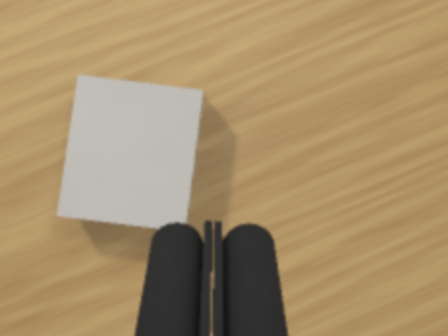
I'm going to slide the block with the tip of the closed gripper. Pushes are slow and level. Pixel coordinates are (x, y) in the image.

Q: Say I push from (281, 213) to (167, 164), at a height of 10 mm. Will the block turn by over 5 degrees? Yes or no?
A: No
